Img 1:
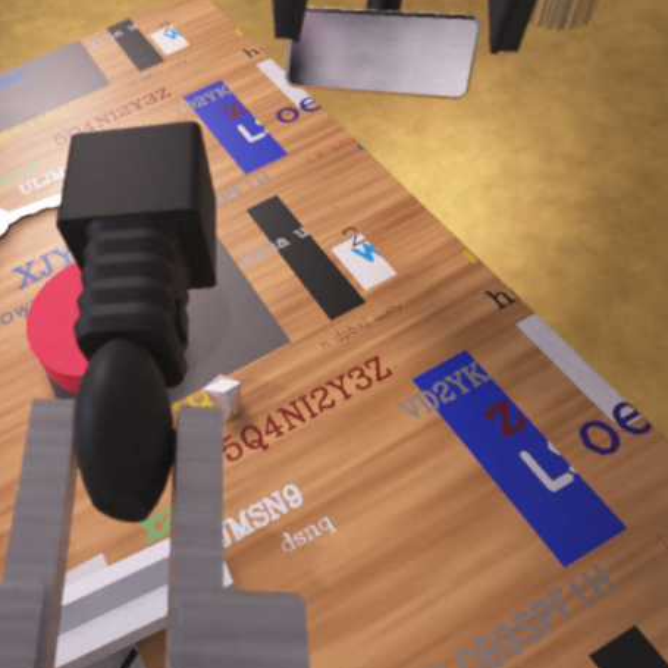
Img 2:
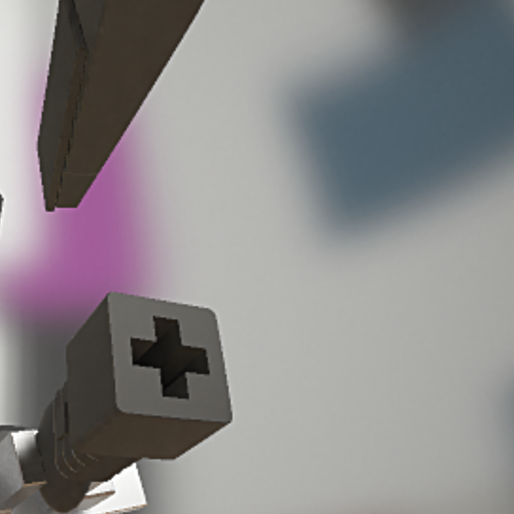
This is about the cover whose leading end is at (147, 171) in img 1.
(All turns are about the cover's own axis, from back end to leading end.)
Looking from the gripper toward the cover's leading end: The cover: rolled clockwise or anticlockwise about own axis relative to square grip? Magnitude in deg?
Anticlockwise, 13.9°
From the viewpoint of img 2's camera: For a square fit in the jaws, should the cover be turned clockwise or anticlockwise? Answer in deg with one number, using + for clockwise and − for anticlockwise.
-13.9
